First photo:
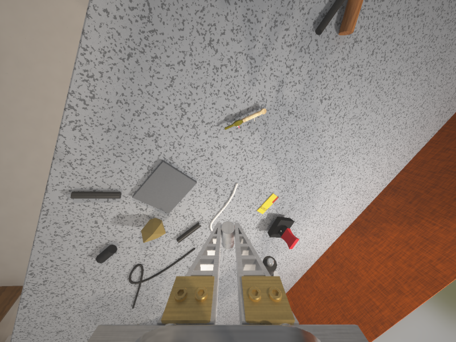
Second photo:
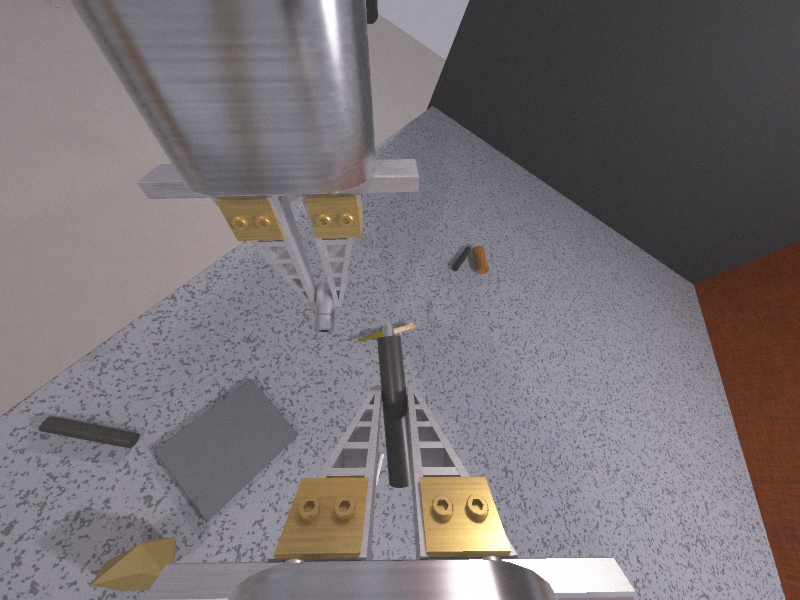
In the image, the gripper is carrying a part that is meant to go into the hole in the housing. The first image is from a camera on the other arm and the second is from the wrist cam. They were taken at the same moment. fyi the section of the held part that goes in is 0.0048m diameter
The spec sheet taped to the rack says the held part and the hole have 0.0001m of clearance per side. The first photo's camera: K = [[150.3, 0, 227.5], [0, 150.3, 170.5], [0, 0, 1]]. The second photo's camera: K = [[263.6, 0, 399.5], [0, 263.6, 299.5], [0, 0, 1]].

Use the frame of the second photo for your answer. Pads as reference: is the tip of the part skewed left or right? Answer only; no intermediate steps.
left
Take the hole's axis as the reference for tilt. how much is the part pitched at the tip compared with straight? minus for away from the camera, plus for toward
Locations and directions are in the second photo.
+4°
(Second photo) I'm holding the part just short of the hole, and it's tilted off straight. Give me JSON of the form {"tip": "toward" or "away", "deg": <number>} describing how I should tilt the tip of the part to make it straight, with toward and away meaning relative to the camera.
{"tip": "away", "deg": 4}
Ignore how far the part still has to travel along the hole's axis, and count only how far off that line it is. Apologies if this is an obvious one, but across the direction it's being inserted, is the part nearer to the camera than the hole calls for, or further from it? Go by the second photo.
nearer
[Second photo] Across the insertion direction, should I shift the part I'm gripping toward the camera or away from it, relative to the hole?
I should shift it away from the camera.
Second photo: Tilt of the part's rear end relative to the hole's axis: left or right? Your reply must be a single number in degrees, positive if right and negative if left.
4
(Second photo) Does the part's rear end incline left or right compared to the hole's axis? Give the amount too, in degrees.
right, 4°
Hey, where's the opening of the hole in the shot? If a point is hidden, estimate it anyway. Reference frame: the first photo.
(227, 243)
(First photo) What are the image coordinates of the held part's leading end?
(270, 260)
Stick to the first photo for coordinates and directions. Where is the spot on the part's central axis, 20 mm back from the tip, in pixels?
(267, 268)
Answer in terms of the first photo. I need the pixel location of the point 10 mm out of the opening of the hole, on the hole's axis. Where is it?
(227, 248)
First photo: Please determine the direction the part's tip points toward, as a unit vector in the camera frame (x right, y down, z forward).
[-0.06, -0.72, -0.69]
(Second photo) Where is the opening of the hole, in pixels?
(324, 330)
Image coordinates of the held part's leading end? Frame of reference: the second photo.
(387, 323)
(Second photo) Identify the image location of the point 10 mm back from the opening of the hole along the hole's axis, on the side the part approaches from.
(323, 351)
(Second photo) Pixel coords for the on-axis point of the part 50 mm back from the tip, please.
(398, 444)
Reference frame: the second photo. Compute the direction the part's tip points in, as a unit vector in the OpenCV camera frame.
[-0.10, -0.97, 0.22]
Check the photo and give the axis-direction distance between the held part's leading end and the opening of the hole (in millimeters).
0 mm
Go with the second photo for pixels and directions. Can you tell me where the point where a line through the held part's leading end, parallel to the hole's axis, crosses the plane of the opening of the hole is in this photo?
(387, 322)
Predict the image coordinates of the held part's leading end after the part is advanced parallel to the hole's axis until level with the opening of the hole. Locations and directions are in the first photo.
(271, 260)
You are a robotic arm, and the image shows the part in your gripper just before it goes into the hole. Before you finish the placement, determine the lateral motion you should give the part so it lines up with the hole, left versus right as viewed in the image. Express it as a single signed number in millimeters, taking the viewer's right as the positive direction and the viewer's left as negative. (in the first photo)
-34 mm
